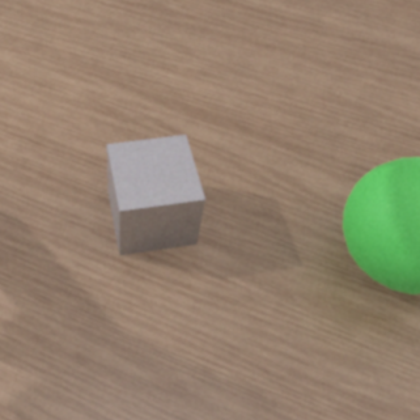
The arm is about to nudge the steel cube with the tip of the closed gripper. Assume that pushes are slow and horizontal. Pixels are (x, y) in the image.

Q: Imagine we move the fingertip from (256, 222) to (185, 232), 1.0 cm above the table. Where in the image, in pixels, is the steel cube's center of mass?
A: (152, 195)

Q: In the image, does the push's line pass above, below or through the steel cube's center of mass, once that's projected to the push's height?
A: Below it

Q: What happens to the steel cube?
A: It slides, and turns clockwise by about 35° (seen from above).
